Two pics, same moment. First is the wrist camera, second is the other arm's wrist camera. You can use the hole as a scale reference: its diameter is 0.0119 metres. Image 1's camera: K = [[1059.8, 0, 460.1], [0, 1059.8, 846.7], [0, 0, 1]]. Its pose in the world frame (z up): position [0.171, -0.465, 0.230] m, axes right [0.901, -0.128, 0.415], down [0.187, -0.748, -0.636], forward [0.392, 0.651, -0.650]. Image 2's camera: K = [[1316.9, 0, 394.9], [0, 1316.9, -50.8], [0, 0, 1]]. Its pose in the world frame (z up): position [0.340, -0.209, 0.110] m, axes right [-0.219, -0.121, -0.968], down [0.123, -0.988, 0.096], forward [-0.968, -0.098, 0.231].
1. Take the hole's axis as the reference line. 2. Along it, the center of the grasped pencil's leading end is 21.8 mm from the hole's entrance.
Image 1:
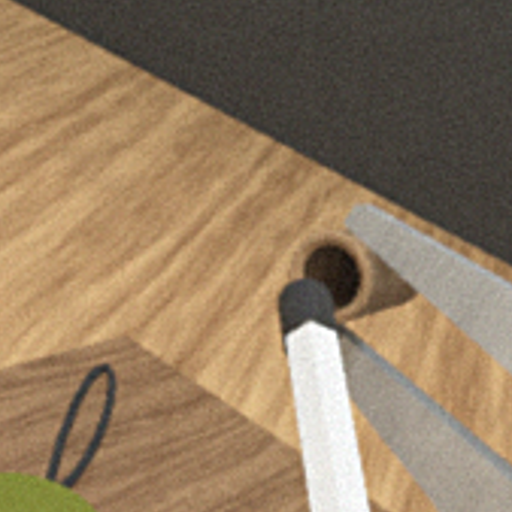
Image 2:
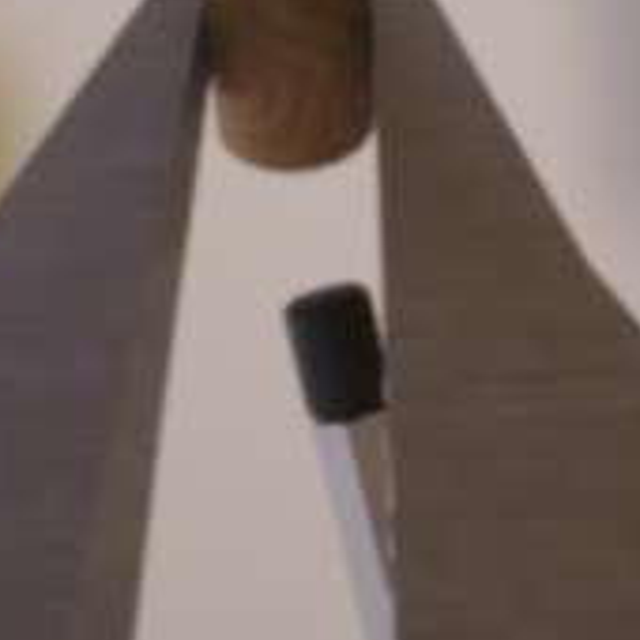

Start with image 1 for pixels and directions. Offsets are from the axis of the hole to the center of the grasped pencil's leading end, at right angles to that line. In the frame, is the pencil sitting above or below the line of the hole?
Below

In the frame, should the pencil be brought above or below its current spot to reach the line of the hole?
Above

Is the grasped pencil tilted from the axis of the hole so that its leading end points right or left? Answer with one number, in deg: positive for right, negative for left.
-17

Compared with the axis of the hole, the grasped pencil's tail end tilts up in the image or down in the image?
Down

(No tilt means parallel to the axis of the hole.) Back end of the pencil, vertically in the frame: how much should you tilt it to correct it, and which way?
31°, up
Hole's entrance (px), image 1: (330,278)
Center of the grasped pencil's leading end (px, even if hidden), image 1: (304,301)
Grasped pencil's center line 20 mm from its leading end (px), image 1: (316,372)
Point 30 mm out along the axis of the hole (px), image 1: (287,285)
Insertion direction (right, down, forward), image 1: [0.14, -0.50, 0.86]
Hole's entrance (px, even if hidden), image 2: (296,125)
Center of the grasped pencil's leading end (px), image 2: (323,293)
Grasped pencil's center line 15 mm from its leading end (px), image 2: (357,425)
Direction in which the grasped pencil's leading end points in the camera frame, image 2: [-0.25, -0.96, 0.07]
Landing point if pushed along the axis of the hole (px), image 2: (315,137)
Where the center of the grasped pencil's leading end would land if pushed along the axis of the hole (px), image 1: (333,295)

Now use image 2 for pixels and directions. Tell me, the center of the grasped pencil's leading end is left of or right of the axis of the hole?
Right
